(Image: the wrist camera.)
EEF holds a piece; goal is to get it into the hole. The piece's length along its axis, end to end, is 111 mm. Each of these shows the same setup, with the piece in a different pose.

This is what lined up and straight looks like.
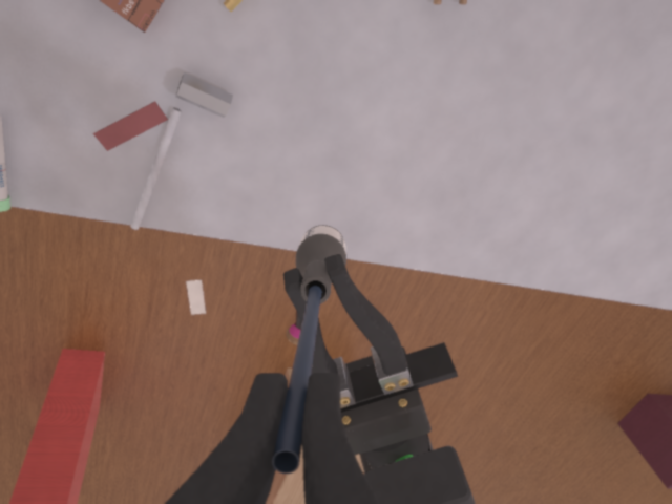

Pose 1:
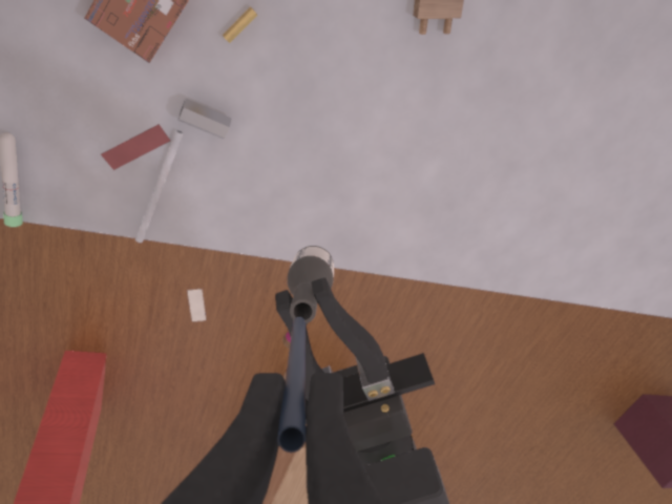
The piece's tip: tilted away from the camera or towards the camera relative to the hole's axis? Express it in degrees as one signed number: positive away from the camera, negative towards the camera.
10
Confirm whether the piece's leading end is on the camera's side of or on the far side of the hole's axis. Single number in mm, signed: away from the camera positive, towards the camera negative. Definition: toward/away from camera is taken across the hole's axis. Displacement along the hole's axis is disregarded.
-4
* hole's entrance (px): x=302, y=311
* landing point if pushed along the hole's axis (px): x=303, y=302

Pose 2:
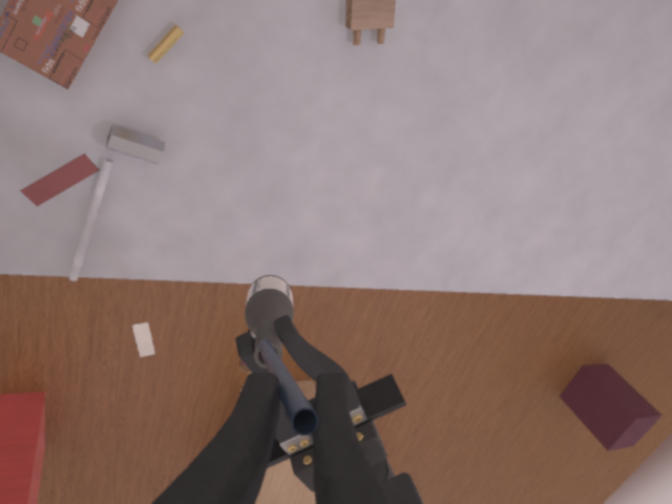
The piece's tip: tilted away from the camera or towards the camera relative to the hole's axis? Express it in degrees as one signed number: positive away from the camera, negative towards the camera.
15
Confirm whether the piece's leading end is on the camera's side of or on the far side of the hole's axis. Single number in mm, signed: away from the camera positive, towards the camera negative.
-10
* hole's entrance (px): x=268, y=355
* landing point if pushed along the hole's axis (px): x=265, y=333

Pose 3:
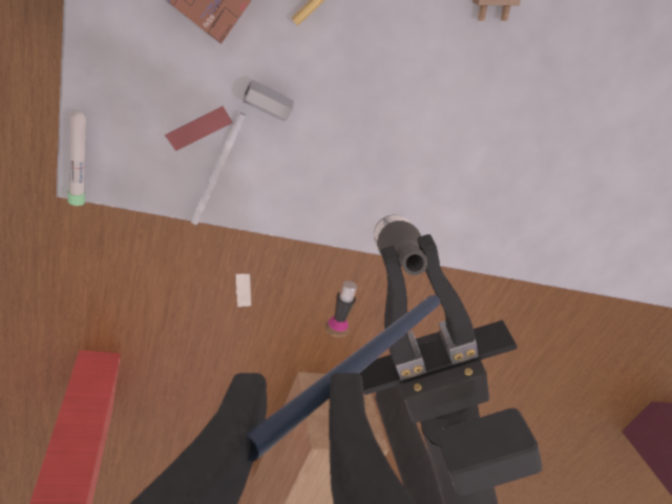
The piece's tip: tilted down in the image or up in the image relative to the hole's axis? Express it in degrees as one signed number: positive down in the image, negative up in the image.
-1
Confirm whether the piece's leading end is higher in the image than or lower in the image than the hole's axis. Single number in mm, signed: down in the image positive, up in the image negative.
5
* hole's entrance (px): x=414, y=263
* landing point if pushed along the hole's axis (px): x=413, y=272

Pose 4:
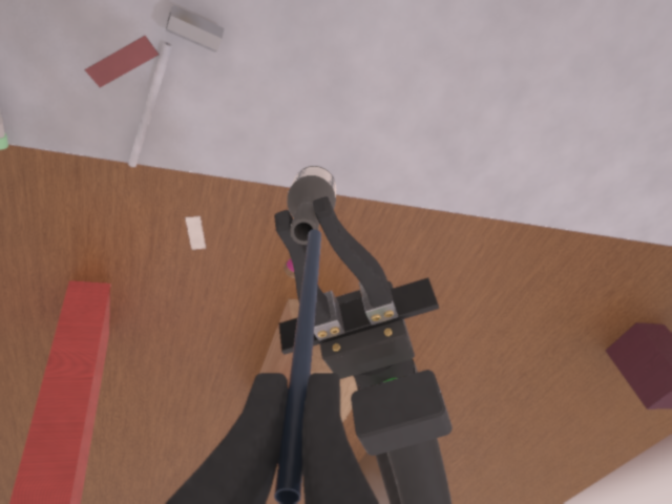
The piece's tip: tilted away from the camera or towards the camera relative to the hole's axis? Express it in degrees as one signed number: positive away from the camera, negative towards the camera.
-9
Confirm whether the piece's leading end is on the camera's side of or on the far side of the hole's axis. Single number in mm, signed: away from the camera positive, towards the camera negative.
-8
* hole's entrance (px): x=303, y=231
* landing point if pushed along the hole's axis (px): x=317, y=217
